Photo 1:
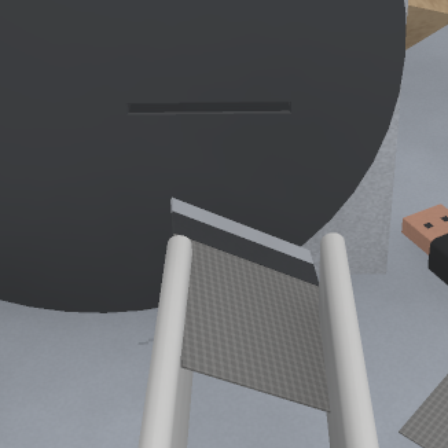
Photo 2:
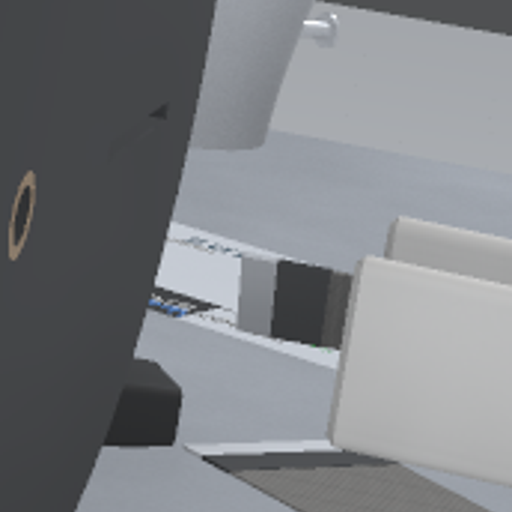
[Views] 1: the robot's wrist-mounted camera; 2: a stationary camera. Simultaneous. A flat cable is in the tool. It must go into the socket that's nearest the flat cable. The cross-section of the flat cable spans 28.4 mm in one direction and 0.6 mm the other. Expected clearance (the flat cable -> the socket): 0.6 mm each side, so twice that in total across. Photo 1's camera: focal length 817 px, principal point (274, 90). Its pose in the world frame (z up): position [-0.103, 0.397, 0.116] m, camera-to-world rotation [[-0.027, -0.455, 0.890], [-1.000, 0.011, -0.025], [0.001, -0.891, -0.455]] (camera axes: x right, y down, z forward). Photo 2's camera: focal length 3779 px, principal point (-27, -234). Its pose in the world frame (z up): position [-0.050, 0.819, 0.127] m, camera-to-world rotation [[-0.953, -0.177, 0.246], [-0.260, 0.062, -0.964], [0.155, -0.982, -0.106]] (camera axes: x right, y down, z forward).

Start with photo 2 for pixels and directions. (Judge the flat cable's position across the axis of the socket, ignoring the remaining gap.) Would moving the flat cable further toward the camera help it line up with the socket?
Yes
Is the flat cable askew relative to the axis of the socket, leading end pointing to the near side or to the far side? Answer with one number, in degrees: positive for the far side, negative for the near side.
-7
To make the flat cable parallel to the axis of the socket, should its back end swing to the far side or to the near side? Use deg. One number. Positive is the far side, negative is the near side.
-7
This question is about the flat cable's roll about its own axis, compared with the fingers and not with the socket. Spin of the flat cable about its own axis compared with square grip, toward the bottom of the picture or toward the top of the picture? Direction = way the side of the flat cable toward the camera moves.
up
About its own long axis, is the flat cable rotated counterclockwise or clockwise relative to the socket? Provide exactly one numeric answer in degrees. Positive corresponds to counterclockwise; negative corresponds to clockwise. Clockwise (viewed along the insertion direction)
-30
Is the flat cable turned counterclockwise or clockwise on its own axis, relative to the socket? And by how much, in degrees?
clockwise, 30°
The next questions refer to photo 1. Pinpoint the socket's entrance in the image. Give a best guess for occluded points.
(208, 108)
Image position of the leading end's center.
(242, 225)
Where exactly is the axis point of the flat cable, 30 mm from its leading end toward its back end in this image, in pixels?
(265, 349)
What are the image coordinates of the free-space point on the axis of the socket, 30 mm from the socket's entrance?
(200, 201)
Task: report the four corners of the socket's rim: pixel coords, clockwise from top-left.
(127, 104), (289, 102), (289, 111), (128, 113)
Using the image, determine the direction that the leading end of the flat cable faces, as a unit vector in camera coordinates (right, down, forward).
[-0.15, -0.46, 0.88]
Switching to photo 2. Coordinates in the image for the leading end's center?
(239, 291)
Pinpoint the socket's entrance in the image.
(138, 131)
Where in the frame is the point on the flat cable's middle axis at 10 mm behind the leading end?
(325, 309)
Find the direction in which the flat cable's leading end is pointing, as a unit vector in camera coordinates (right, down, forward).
[-0.98, -0.18, 0.13]
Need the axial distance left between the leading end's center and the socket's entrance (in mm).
13.3 mm
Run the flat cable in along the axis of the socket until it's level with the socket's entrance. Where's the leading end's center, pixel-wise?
(126, 267)
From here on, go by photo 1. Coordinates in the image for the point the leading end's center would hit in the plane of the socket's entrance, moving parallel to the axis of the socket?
(242, 184)
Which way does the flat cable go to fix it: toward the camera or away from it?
Toward the camera, 16.4 mm.
